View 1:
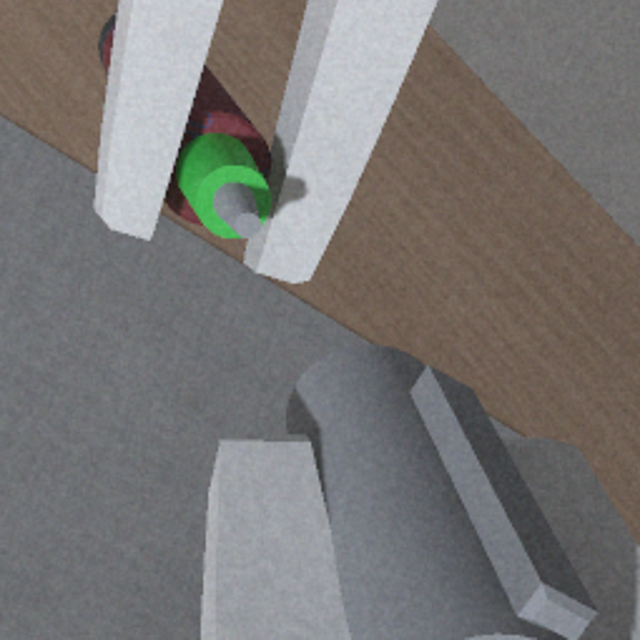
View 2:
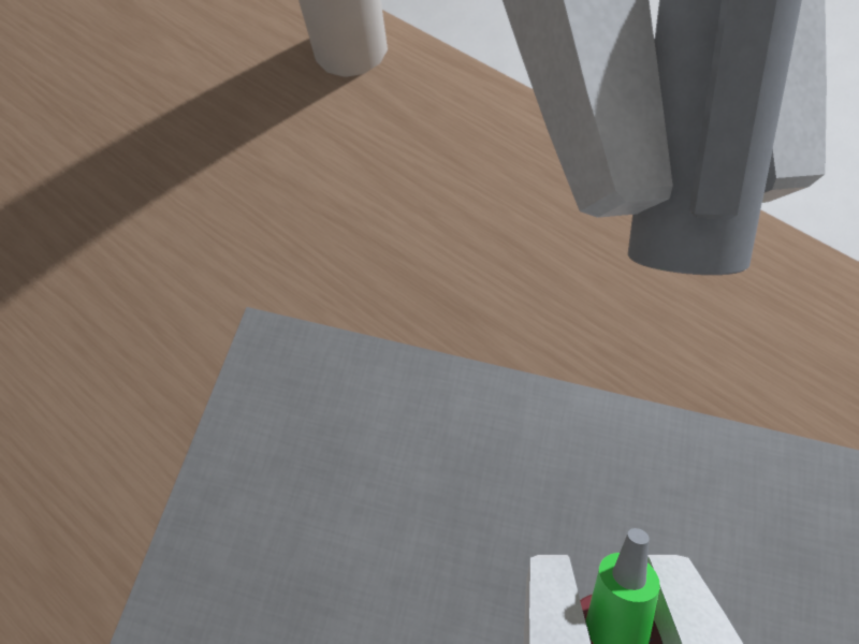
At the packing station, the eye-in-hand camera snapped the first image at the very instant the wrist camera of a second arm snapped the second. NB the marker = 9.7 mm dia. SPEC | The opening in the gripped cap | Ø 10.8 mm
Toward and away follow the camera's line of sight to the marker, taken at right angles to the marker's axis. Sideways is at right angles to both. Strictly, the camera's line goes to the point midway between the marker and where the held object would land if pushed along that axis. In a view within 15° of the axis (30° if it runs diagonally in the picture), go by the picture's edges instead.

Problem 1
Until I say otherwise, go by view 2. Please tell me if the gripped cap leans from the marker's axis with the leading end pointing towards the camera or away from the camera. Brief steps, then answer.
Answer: If it were straight, the gripped cap would be seen about 71° from end-on
It's seen about 78° from end-on
Its tail end leans 78 - 71 = 7° away from the camera, so its leading end points towards the camera
Answer: towards
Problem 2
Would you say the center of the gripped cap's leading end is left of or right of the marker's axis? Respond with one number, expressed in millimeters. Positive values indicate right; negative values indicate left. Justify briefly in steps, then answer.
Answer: Leading end at [685, 261], marker at [638, 536]
Gap along the axis ≈ 41.7 mm
Pushed straight on, it lands at [627, 531]
Its miss has a component of 11.6 px left
Scale that way ≈ 7.6 px/mm
Offset = 11.6 / 7.6 = 1.5 mm
Answer: -1.5
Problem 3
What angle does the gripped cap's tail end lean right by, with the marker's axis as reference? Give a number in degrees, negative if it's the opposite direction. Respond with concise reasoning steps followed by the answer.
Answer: Leading end at [685, 261]
20 mm back along its center line: [716, 69]
If it were straight, that would be at [727, 68]
The difference has a component of 11.4 px left
At about 11.1 px/mm, that's 11.4 / 11.1 = 1.0 mm
Its tail end leans asin(1.0 / 20) = 3° that way, so its leading end points right
Answer: -3
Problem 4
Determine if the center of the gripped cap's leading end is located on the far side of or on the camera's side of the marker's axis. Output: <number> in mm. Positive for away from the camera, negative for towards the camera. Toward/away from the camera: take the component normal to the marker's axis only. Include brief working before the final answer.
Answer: View 2: leading end at [685, 261], marker at [638, 536]
View 1: leading end at [365, 415], marker at [247, 225]
Let g be the gap along the axis, d the offset away from view 2's camera, and s the offset to the right in view 2
s ≈ -1.5 mm
In view 2 it looks 30.2 mm out along the axis: 0.72 g + 0.69 d + 0.01 s = 30.2
In view 1 it looks 0.2 mm across the axis (right is positive): -0.97 d - 0.26 s = 0.2
Solving: g = 41.8 mm, d = 0.2 mm
Answer: 0.2
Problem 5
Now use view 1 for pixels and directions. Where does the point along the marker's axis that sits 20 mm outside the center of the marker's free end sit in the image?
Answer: [290, 295]
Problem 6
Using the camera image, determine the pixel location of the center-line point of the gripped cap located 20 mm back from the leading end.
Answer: [440, 597]
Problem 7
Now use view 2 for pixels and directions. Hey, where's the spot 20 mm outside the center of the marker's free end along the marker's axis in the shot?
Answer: [664, 422]
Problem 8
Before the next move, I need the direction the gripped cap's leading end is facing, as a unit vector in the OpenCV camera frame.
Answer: [-0.01, 0.94, 0.33]
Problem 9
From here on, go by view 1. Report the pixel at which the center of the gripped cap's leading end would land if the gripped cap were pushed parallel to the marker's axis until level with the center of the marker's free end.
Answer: [256, 236]
